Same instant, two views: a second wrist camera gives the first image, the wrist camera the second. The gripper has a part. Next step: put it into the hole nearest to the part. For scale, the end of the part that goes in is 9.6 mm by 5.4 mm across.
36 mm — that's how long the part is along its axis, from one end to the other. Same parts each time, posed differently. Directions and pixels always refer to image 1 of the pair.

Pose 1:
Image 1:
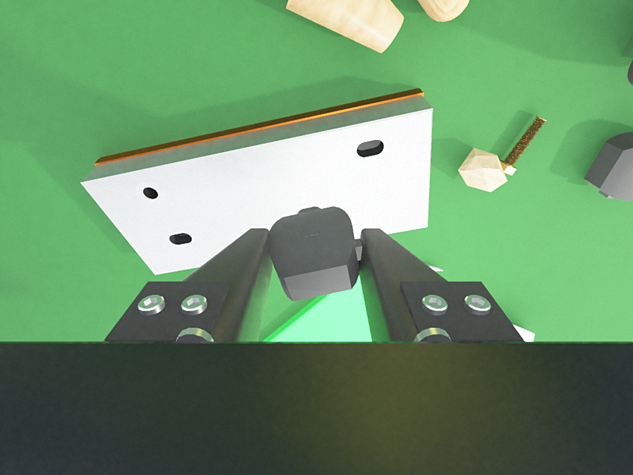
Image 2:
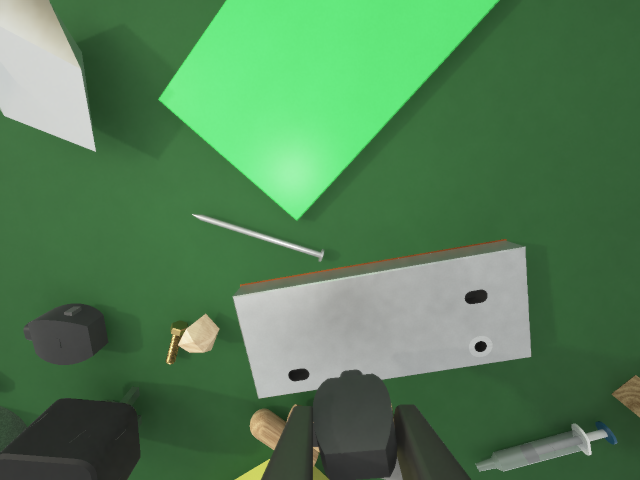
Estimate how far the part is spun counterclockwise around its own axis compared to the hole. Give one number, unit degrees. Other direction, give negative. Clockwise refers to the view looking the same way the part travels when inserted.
-0.2
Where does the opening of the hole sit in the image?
[370, 148]
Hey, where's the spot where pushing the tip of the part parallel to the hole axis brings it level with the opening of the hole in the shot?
[308, 184]
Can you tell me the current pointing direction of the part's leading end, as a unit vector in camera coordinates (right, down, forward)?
[-0.09, -0.62, 0.78]

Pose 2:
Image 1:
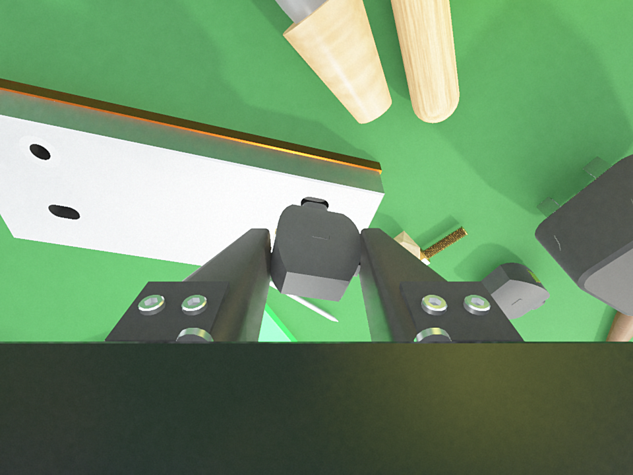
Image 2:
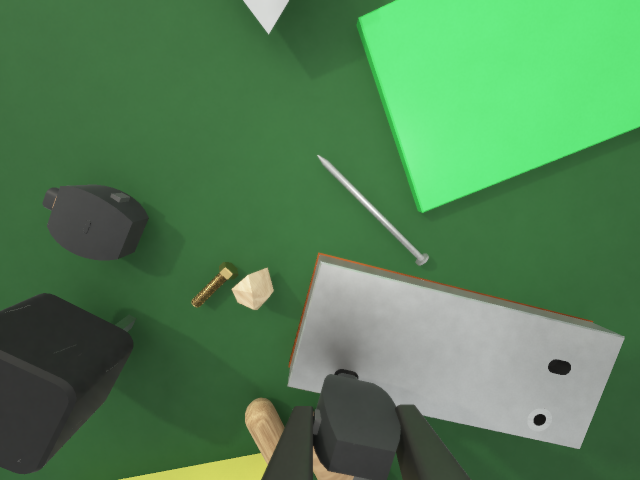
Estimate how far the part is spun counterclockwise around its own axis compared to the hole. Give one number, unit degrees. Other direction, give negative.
0.0
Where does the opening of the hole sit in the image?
[314, 204]
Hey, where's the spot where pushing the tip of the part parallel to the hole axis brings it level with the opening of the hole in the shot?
[314, 205]
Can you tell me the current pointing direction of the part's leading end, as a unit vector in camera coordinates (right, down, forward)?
[0.00, -0.70, 0.71]

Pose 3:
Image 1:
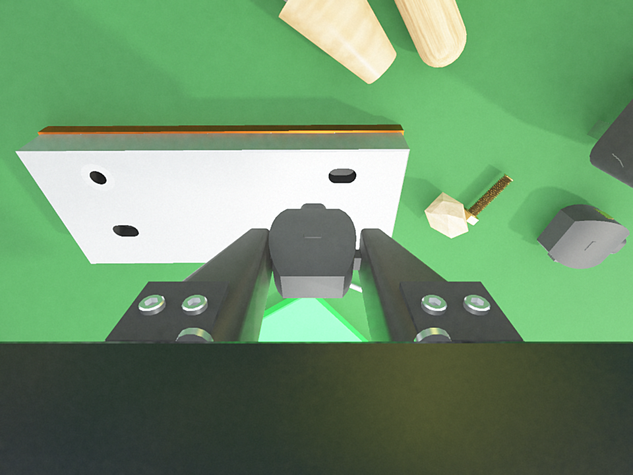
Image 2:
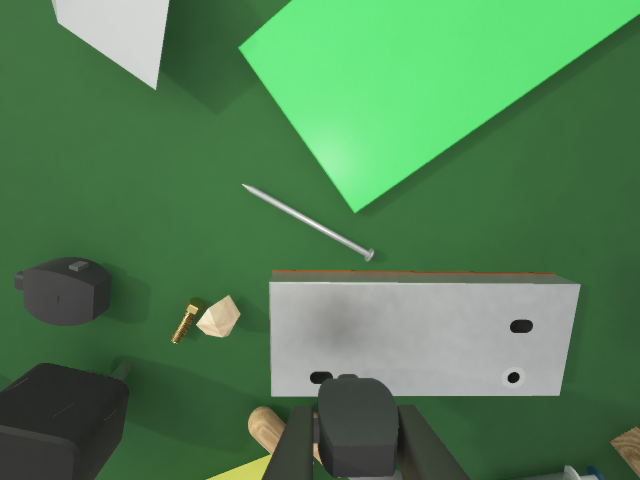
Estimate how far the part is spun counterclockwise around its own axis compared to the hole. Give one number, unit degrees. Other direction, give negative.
0.0
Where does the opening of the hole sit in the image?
[342, 176]
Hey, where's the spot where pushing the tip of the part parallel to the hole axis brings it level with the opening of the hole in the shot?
[313, 192]
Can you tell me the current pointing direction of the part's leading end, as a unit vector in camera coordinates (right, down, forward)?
[0.00, -0.70, 0.71]
